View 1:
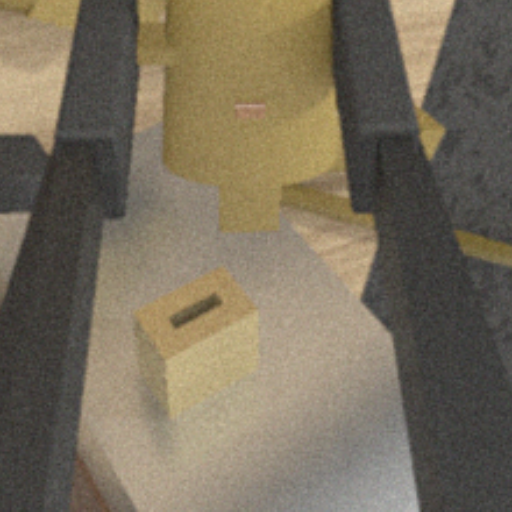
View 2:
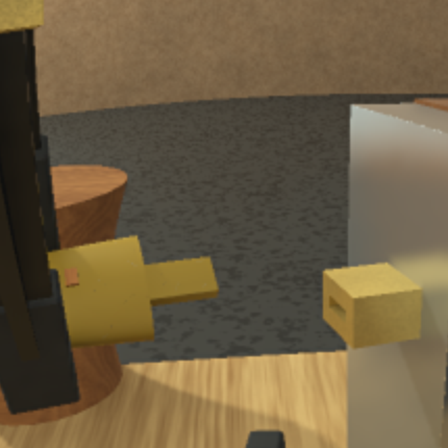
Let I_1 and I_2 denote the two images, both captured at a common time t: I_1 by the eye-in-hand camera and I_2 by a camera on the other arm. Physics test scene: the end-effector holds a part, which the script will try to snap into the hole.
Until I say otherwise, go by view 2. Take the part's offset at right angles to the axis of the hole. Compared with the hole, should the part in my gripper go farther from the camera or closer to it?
It should go closer to the camera.

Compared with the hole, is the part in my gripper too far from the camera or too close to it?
It's too far from the camera.

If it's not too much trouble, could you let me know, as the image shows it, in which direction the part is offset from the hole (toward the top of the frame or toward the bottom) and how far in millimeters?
Toward the top of the frame, 9.9 mm

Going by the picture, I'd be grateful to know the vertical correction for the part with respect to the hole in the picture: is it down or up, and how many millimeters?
Down, 9.9 mm
